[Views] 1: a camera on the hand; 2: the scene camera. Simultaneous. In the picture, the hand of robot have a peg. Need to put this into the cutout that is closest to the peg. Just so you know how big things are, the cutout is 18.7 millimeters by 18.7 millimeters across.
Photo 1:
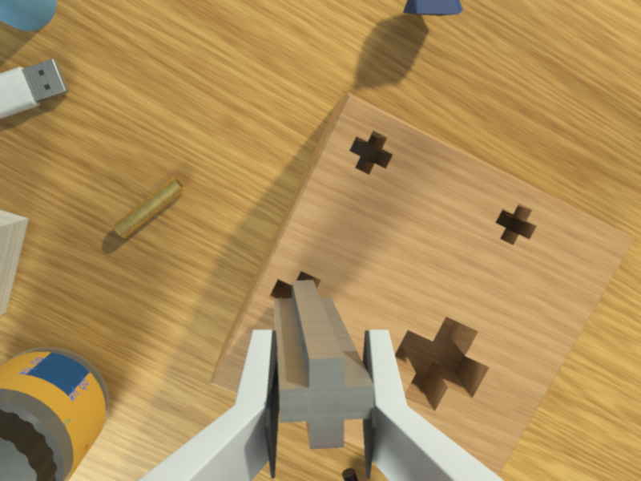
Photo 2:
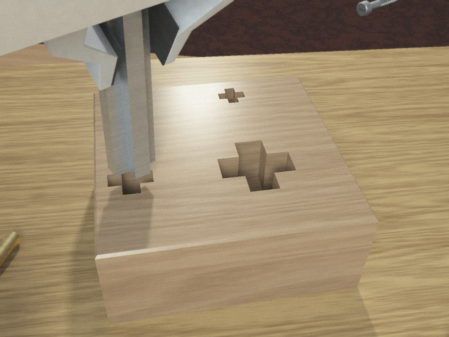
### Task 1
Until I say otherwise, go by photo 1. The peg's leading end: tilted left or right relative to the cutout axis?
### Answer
left

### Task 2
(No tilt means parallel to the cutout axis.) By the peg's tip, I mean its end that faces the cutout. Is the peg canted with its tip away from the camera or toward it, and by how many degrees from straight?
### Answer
Tip away from the camera, 2.1°

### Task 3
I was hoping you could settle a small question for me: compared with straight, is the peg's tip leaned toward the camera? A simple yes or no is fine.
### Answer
No

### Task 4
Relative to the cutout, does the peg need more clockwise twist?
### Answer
Yes.

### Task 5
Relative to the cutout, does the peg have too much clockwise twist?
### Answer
No.

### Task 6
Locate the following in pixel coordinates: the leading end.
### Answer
[302, 308]

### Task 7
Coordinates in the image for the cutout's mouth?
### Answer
[298, 300]

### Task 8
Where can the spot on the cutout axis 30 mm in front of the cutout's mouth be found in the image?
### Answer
[299, 330]

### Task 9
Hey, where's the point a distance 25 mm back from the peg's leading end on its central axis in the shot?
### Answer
[308, 331]

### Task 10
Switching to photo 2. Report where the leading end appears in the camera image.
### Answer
[131, 164]

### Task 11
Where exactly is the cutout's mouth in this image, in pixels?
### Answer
[130, 178]

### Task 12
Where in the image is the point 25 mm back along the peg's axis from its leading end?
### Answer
[127, 111]

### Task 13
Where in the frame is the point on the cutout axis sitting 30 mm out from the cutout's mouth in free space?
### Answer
[122, 119]

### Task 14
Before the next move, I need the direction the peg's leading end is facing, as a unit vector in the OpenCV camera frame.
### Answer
[-0.04, 0.78, 0.62]

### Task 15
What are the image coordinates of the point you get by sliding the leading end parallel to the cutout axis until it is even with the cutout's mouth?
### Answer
[133, 177]

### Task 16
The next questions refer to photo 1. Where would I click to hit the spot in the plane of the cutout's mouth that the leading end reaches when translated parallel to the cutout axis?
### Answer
[302, 301]

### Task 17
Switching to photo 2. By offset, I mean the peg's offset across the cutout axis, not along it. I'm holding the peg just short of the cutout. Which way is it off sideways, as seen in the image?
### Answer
Right.

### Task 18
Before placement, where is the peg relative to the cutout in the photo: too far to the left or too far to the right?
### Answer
It's too far to the right.
